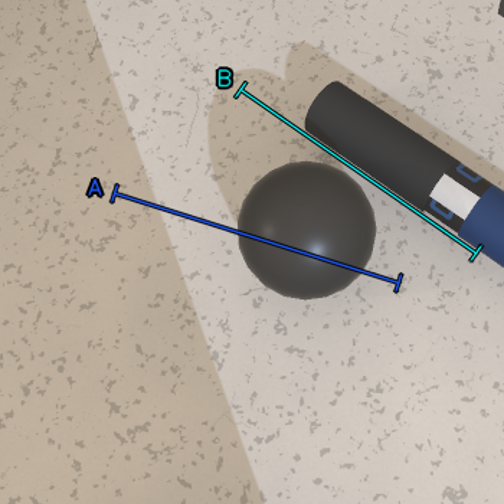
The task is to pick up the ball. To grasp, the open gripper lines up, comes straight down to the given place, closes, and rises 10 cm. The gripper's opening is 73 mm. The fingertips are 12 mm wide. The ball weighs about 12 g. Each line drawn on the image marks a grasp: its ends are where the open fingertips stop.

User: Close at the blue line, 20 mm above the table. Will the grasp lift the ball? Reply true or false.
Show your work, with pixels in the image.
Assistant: Open fingertips: [114, 193] and [398, 282]
Way in: clear.
The fingers overlap it by 14 mm from their tips.
Width at the pads: 31 mm
Once gripped, the pads press on it about 15° from head-on.
Weight: about 12 g
Center of mass: [307, 230], 7 mm horizontally from the middle of where it's gripped
The pads can hold that.
Answer: true
